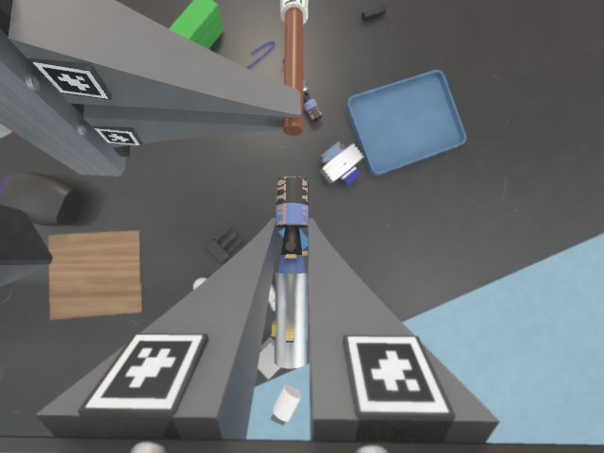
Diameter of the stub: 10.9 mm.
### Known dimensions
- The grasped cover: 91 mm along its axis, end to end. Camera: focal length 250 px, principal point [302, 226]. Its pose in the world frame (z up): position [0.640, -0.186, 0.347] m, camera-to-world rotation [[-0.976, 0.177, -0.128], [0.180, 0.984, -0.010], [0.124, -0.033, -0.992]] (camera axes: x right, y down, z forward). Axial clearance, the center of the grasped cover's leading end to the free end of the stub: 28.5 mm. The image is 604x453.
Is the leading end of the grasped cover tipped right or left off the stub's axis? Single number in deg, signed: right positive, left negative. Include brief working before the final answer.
Leading end at [292, 181]
50 mm back along its center line: [291, 276]
If it were straight, that would be at [291, 276]
The difference has a component of 0.0 px left
At about 1.96 px/mm, that's 0.0 / 1.96 = 0.0 mm
Its rear end leans asin(0.0 / 50) = 0° that way
=> 0
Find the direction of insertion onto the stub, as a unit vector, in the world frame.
[-0.20, -0.98, -0.09]
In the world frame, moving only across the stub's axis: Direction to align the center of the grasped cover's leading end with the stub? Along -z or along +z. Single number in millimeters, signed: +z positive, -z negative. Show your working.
Move right ≈ 0.0 mm, along [-0.98, 0.19, 0.08]
Move farther from the camera ≈ 0.0 mm, along [-0.06, 0.11, -0.99]
z: 0.0 × 0.08 + 0.0 × -0.99 = 0.0 mm
=> 0.0
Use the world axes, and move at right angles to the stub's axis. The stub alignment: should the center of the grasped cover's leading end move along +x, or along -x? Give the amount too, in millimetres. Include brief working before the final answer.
Move right ≈ 0.0 mm, along [-0.98, 0.19, 0.08]
Move farther from the camera ≈ 0.0 mm, along [-0.06, 0.11, -0.99]
x: 0.0 × -0.98 + 0.0 × -0.06 = 0.0 mm
=> 0.0 mm
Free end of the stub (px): [293, 130]
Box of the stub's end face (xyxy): [283, 125, 302, 135]
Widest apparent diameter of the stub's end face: 20 px
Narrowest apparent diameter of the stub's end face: 10 px
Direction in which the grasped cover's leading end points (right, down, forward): [0.01, -0.99, 0.13]
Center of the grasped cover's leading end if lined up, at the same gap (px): [292, 181]
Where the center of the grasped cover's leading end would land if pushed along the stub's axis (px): [293, 130]
